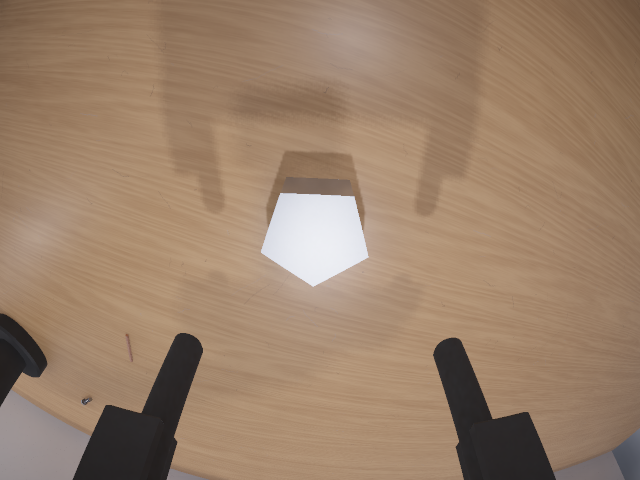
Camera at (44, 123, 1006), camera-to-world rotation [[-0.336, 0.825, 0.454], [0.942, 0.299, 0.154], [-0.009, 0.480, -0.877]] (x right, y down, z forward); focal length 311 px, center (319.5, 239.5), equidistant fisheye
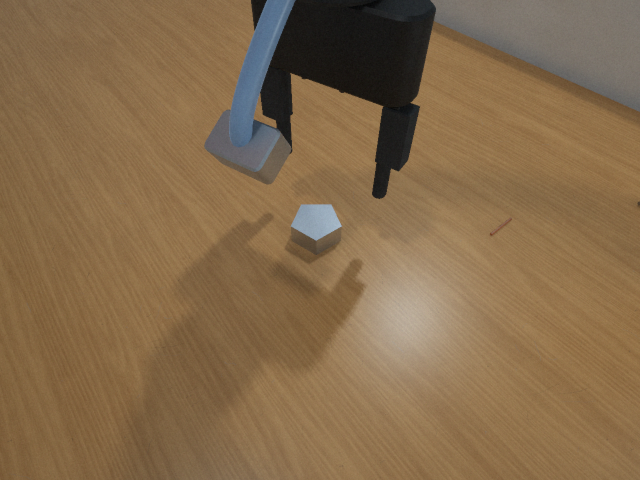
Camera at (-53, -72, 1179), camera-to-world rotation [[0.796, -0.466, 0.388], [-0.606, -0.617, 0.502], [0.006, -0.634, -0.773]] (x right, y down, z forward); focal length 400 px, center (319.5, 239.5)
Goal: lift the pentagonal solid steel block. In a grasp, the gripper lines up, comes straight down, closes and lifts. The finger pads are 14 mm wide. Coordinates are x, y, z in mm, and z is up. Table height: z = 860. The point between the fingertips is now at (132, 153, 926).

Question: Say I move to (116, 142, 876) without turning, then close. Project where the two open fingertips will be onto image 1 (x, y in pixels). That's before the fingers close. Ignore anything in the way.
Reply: (215, 243) and (404, 246)

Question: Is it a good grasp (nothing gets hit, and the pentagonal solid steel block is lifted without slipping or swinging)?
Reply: Yes

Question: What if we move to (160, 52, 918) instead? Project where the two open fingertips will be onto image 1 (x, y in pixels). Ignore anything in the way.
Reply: (40, 299) and (181, 321)

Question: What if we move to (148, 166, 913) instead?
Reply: (232, 353) and (430, 354)
